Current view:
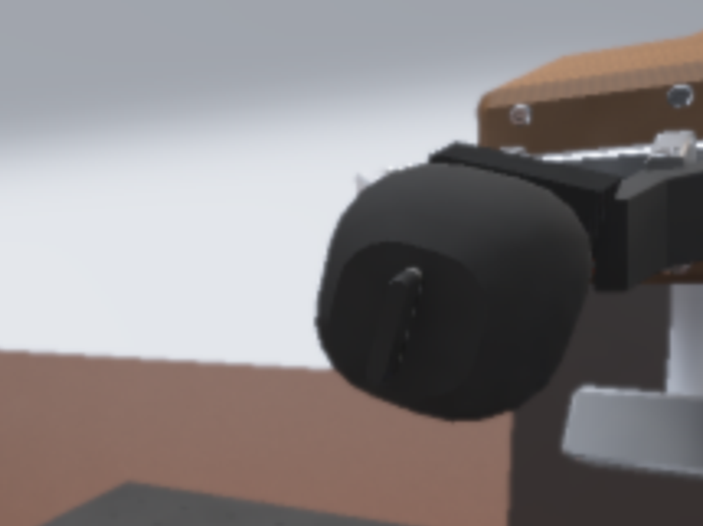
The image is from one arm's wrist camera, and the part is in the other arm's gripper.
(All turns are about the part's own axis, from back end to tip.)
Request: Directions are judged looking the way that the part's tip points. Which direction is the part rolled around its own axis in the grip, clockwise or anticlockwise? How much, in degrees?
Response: 18.8 degrees anticlockwise
